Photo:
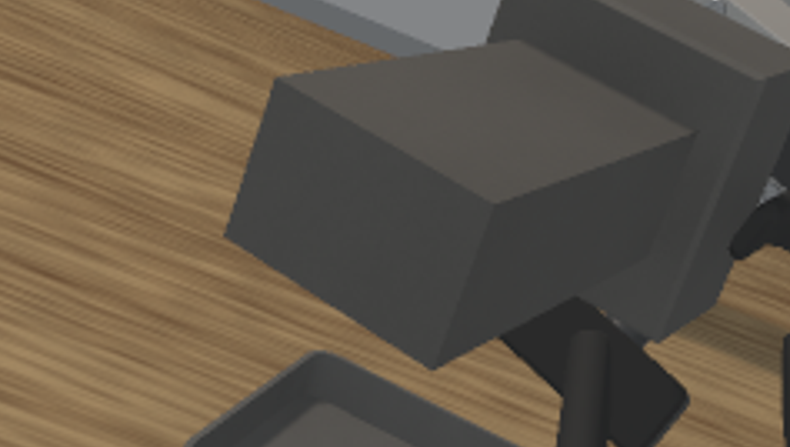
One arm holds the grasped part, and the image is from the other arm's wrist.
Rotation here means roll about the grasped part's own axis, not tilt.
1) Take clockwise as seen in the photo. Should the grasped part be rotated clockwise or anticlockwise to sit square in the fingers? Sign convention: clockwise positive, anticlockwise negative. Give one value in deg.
13
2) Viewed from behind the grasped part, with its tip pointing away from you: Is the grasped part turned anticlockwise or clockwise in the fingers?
clockwise
